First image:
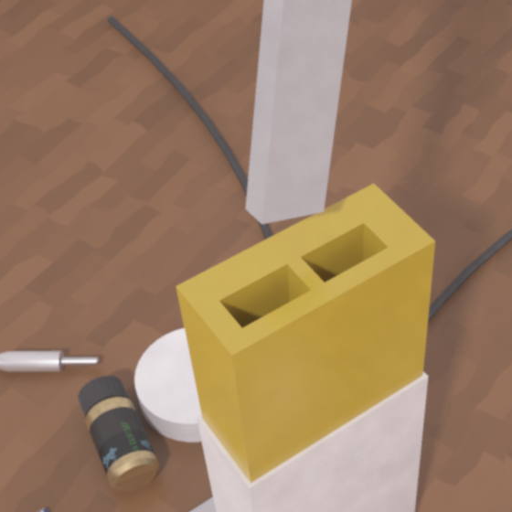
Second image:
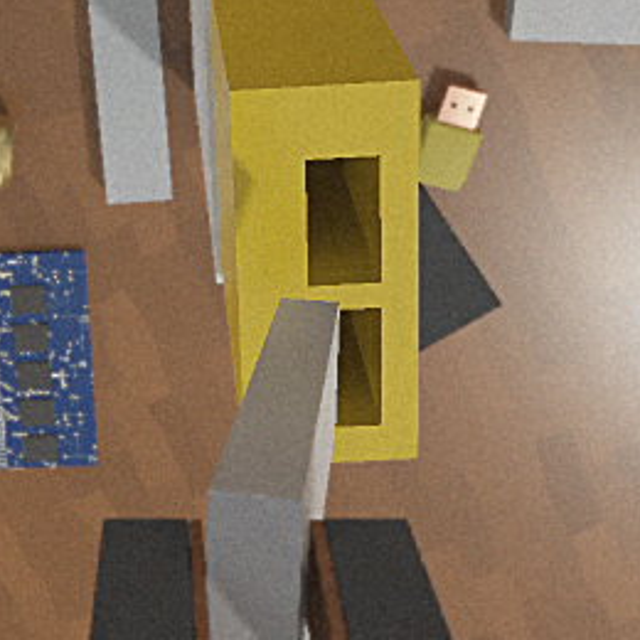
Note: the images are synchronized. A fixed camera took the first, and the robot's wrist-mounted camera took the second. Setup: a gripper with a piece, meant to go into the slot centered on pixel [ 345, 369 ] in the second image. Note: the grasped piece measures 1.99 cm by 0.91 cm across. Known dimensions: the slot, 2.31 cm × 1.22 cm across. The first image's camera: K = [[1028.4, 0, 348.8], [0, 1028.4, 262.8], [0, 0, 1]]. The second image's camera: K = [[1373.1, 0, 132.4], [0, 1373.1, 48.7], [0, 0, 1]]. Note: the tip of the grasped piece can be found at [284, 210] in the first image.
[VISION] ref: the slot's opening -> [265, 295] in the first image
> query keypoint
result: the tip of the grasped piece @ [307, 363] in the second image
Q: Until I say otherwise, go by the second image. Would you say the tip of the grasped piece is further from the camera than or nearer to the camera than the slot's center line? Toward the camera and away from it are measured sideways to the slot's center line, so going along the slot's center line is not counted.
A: Nearer
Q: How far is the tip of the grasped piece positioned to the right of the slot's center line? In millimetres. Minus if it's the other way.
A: -5.8
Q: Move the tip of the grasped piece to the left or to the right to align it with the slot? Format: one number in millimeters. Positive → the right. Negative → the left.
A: 5.8
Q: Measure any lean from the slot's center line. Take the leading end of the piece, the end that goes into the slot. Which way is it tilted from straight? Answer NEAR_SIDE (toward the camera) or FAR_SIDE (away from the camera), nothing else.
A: FAR_SIDE
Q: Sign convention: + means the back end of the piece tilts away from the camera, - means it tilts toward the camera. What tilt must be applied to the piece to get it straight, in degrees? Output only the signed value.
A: +18
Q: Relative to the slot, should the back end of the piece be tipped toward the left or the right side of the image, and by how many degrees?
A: Toward the right side, 6 degrees
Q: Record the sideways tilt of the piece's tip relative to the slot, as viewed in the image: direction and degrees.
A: Right, 6°
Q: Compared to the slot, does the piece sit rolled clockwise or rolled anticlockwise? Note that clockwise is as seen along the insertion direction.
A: Clockwise
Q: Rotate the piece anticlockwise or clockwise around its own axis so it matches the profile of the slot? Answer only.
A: Anticlockwise
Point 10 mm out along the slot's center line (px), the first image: [262, 272]
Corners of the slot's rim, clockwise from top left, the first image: [218, 300], [287, 264], [311, 290], [242, 328]
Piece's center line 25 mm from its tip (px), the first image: [294, 128]
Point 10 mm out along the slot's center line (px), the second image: [354, 402]
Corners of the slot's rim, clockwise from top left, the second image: [308, 311], [381, 307], [382, 425], [311, 428]
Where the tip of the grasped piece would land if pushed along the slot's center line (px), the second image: [294, 302]
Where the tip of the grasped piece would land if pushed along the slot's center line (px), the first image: [288, 256]
